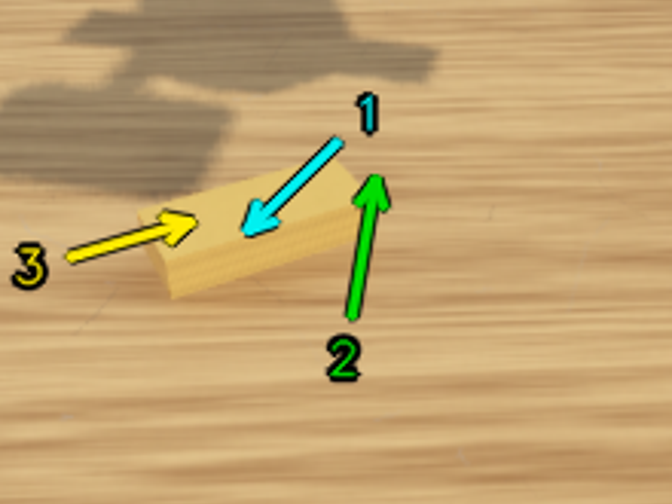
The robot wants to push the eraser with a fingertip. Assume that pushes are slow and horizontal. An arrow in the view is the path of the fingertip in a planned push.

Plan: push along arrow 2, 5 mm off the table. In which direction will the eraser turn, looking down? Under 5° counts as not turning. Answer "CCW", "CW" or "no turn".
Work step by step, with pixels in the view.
The push goes from (352, 315) to (375, 180).
In the view, it goes mostly up.
The center of mass is at (256, 223).
The push's line passes right of the center of mass.
Pushing up, right of the center of mass, turns it counterclockwise.
Answer: CCW
